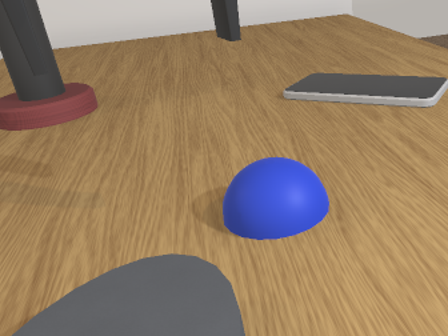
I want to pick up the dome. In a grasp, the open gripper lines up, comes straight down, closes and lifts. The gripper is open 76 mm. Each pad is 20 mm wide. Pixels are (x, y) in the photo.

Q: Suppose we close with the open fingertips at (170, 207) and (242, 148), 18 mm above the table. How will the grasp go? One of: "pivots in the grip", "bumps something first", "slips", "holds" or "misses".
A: misses
